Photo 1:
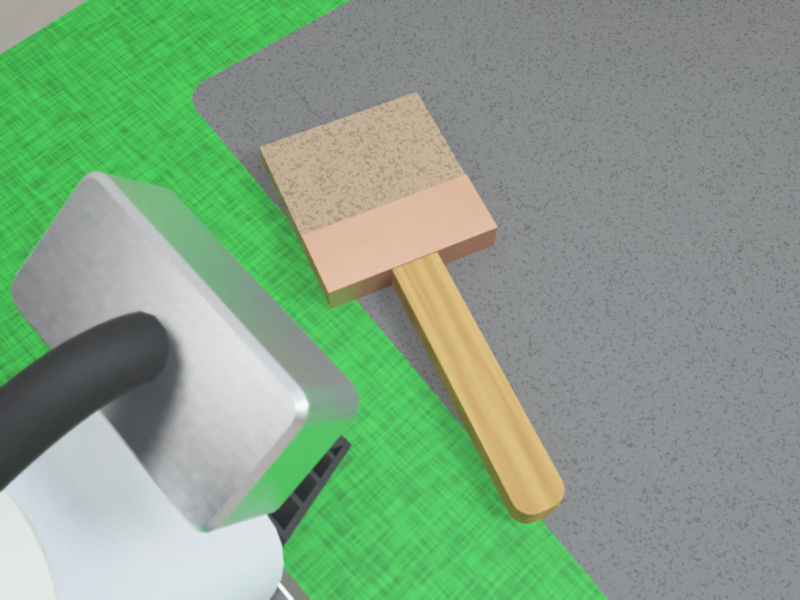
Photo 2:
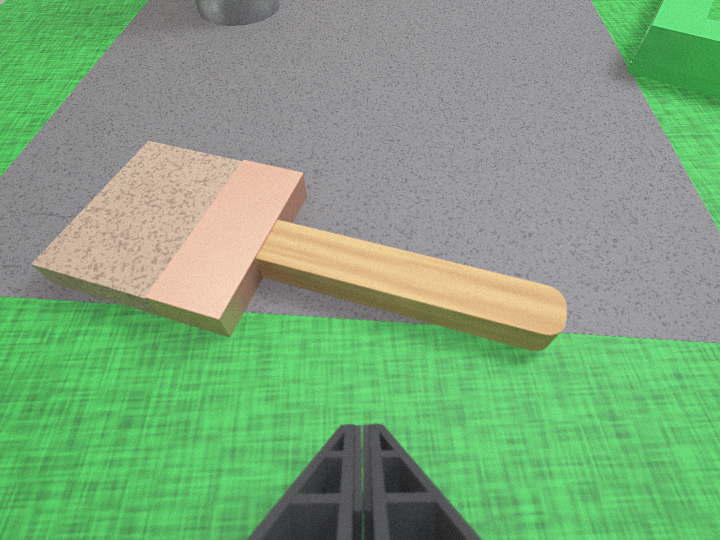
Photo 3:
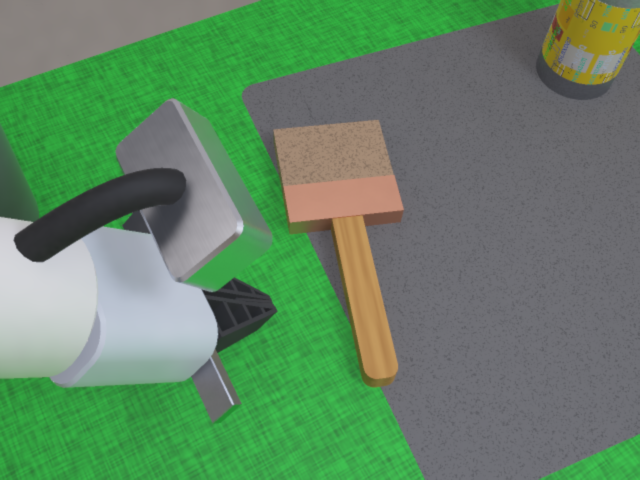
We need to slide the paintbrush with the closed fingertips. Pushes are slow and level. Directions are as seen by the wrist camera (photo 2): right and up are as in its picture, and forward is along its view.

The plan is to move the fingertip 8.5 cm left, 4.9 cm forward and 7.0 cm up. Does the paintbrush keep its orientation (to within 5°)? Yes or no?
No

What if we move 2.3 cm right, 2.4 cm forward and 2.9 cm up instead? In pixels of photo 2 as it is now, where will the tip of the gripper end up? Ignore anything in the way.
[433, 331]
